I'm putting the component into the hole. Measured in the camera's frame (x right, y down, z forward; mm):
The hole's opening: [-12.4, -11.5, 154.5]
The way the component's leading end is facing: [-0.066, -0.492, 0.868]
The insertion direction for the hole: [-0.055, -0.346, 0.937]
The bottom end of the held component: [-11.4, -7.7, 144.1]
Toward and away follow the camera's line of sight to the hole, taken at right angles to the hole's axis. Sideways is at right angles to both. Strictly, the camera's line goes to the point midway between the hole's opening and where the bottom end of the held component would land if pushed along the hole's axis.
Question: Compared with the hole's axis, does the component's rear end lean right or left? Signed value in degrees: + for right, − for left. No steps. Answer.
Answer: 2
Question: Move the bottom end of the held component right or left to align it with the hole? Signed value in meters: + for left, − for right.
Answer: 0.0004
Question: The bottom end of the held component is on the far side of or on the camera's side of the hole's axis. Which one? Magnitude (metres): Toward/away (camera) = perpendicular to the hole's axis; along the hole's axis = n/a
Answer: 0.0001 m to the camera's side
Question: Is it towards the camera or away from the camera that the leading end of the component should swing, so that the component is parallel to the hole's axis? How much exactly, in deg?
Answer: 9° away
